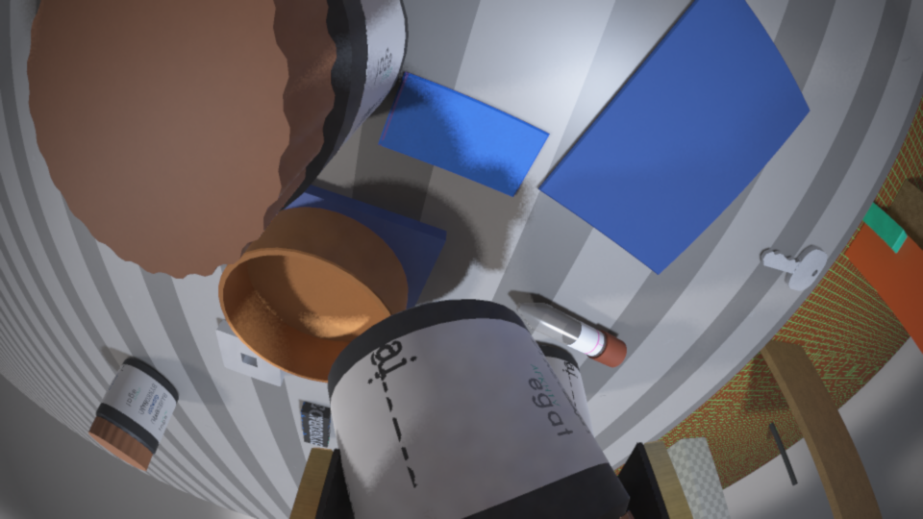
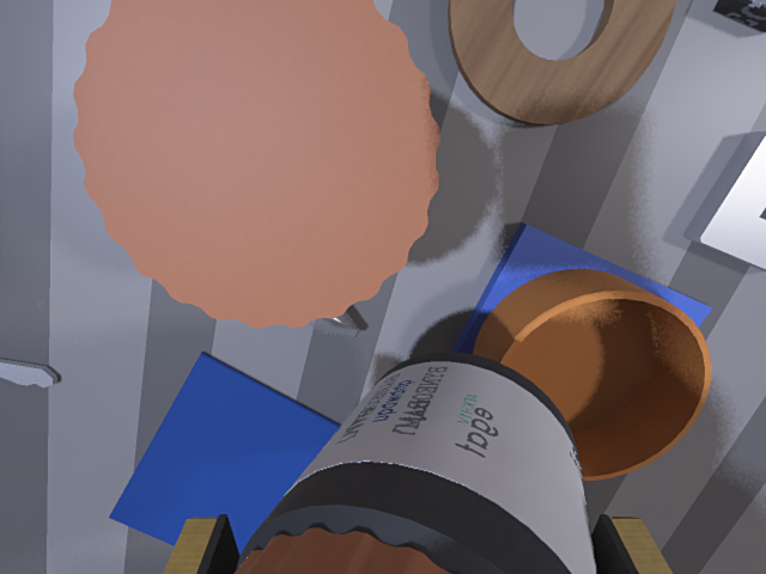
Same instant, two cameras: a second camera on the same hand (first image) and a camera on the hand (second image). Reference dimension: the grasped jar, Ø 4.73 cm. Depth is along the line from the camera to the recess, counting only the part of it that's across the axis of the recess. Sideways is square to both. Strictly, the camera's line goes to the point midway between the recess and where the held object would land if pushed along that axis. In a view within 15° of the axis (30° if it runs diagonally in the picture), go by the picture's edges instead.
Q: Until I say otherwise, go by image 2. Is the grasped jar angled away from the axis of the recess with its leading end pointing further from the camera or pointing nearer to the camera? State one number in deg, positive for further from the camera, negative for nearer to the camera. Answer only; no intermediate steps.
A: 14.2
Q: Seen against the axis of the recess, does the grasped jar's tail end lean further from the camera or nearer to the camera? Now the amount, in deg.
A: nearer, 14.2 degrees
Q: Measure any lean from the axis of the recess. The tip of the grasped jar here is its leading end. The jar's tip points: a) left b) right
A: b
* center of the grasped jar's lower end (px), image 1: (429, 366)
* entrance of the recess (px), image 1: (303, 328)
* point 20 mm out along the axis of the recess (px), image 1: (281, 387)
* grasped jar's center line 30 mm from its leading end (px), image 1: (477, 486)
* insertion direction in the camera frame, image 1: [0.00, -0.62, 0.78]
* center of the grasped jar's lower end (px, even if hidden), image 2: (461, 446)
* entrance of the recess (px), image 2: (598, 395)
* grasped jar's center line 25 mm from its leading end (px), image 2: (435, 537)
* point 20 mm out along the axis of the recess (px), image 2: (649, 450)
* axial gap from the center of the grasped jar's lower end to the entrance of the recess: 13.9 mm
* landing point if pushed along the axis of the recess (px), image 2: (451, 409)
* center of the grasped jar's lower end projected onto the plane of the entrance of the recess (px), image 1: (433, 322)
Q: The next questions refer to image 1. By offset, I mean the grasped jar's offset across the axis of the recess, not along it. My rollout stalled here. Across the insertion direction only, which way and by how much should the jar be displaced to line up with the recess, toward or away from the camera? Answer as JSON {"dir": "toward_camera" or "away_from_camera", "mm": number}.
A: {"dir": "away_from_camera", "mm": 17.4}
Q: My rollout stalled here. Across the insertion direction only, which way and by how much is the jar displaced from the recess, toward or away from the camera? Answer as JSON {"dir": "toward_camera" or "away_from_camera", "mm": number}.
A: {"dir": "toward_camera", "mm": 17.4}
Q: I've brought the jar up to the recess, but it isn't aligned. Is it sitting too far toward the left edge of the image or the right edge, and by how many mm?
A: The right edge, 33.4 mm
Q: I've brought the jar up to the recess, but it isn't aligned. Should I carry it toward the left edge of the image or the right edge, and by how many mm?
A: The left edge, 33.4 mm
